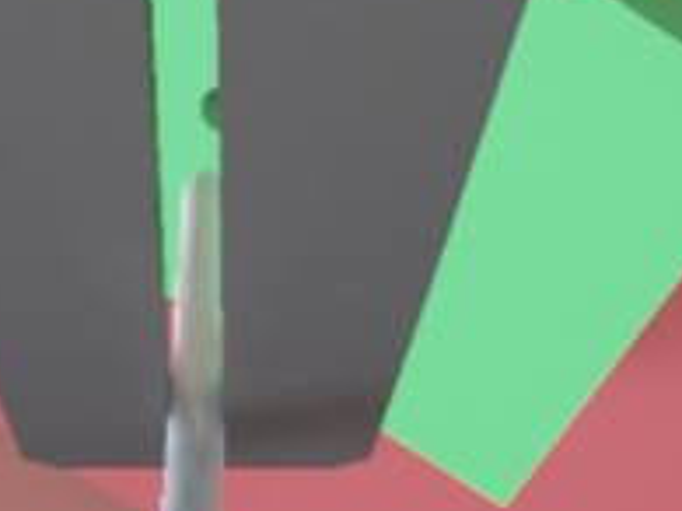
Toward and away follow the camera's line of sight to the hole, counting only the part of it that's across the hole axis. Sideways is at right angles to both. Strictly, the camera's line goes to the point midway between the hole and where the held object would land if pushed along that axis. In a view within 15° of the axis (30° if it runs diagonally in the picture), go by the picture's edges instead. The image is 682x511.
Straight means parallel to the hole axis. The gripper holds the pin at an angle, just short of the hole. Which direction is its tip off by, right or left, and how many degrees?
Left, 7 degrees

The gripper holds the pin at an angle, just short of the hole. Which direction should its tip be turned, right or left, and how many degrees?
Right, 7 degrees

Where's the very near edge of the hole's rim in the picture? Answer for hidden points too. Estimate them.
[234, 87]

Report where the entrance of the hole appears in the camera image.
[225, 109]

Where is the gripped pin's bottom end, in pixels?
[207, 170]

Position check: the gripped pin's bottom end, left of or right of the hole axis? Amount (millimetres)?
0.4 mm right

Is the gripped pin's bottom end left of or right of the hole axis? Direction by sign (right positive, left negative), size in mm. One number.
0.4

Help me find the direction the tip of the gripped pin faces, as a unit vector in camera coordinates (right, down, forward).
[0.00, -0.48, 0.88]

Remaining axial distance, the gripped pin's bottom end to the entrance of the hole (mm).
11.5 mm

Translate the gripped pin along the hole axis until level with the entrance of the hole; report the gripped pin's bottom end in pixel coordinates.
[230, 115]

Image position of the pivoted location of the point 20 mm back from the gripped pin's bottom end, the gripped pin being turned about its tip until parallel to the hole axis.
[157, 287]

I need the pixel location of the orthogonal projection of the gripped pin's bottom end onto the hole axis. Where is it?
[201, 163]
